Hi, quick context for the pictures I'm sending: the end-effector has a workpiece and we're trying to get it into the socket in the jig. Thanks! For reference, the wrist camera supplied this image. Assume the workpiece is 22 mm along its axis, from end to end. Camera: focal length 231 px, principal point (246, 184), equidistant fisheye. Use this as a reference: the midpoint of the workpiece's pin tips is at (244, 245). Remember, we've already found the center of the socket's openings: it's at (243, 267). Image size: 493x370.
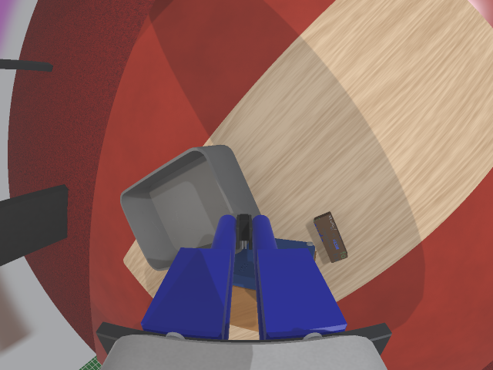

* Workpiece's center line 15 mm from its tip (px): (244, 226)
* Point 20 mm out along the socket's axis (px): (243, 243)
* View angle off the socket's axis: 58 deg
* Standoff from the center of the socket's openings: 17.7 mm
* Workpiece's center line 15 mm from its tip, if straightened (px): (243, 226)
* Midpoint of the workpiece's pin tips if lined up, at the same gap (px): (243, 246)
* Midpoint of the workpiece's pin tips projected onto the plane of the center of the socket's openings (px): (244, 266)
